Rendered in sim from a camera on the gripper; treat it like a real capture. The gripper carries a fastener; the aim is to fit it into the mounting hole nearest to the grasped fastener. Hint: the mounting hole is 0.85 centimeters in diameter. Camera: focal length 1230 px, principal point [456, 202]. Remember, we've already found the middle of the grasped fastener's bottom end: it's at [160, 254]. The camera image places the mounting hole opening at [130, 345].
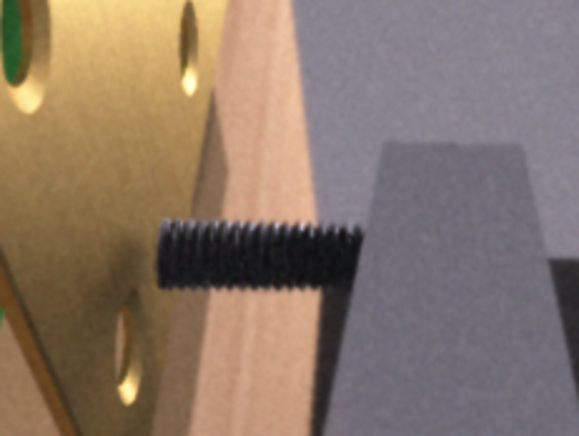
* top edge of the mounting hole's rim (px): [132, 304]

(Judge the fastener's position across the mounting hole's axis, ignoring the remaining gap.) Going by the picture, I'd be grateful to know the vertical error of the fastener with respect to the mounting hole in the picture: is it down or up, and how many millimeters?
Up, 9.6 mm
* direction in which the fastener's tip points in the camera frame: [-1.00, -0.02, -0.02]
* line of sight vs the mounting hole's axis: 76.6 deg
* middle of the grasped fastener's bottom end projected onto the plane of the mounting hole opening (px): [139, 253]
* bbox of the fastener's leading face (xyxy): [152, 218, 168, 290]
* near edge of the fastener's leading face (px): [152, 252]
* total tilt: 0.0 deg
